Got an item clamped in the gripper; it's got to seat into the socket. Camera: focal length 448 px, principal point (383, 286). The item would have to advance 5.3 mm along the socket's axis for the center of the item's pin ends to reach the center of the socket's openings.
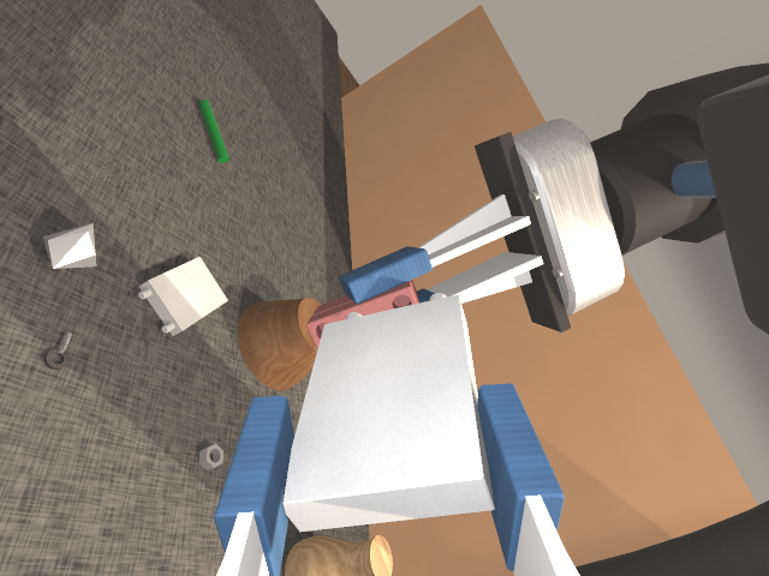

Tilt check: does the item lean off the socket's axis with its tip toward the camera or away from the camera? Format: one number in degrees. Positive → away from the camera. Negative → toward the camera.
-19
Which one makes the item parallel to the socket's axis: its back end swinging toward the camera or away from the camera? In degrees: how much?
toward, 19 deg
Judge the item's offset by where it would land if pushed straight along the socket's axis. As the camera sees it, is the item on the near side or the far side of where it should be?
the near side
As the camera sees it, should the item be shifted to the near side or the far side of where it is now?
the far side
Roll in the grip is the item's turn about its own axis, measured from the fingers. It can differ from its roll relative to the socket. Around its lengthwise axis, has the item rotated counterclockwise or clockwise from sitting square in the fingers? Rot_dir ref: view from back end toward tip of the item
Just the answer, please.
counterclockwise
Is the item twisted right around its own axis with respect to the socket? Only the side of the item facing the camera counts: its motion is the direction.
yes
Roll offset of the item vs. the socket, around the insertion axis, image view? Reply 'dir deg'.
cw 4
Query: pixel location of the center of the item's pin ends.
(395, 308)
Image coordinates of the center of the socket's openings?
(362, 318)
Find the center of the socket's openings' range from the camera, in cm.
17.1 cm
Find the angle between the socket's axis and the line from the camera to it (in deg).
20 deg
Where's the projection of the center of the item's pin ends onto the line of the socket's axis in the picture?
(361, 323)
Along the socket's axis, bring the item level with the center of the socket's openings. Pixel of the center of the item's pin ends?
(396, 304)
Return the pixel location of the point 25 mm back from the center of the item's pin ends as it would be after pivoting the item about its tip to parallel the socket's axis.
(394, 332)
